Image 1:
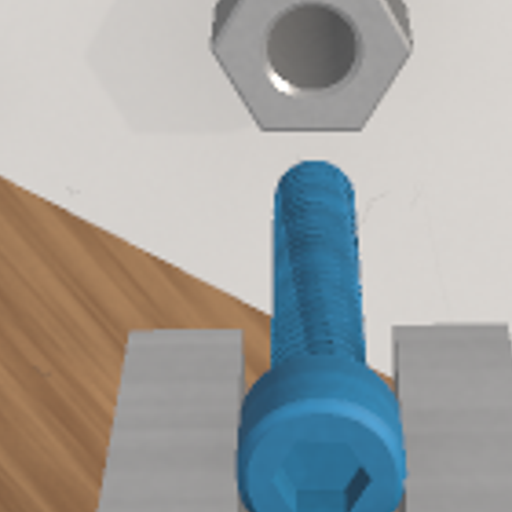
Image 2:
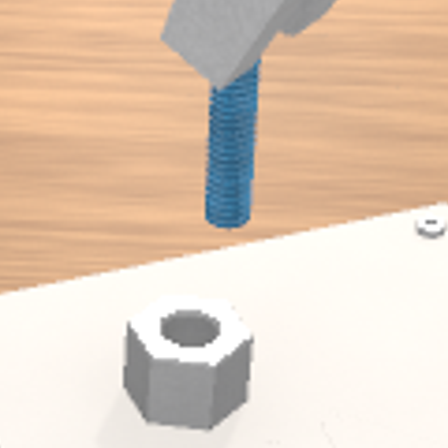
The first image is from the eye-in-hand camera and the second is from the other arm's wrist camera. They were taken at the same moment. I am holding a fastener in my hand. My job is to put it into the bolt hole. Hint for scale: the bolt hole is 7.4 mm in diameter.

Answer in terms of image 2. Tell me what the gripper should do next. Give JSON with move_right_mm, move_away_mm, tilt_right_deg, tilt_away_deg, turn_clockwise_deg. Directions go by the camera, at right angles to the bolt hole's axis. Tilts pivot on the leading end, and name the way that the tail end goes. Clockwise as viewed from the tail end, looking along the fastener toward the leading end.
{"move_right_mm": -3.5, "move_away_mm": 2.3, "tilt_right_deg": 2, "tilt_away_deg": -1, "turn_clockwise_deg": 0}
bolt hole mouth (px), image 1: (311, 50)
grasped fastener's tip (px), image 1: (314, 195)
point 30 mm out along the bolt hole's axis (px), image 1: (315, 199)
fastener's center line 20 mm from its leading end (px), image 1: (317, 312)
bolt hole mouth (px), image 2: (190, 328)
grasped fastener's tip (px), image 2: (227, 216)
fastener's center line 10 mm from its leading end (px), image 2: (231, 149)
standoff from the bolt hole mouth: 19.8 mm
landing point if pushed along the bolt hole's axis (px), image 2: (216, 340)
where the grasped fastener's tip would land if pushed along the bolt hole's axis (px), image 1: (312, 99)
